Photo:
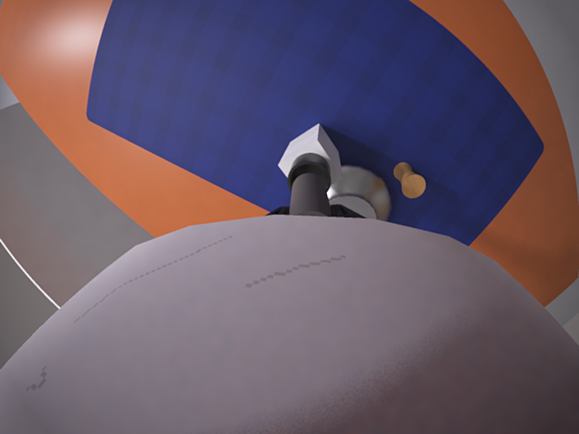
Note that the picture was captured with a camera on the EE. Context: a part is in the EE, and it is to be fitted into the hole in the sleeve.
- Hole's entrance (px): [309, 181]
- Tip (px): [309, 189]
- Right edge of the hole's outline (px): [325, 184]
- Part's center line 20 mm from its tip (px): [309, 202]
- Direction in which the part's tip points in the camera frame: [0.03, -0.51, 0.86]
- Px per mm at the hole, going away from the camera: 1.2
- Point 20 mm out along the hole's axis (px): [307, 193]
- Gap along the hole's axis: 12.8 mm
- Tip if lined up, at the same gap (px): [307, 189]
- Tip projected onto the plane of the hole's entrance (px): [310, 181]

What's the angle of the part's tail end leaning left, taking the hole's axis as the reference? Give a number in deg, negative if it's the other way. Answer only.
-4

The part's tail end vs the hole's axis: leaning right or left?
Right

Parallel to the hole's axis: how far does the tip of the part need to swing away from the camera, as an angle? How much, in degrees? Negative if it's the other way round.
-2
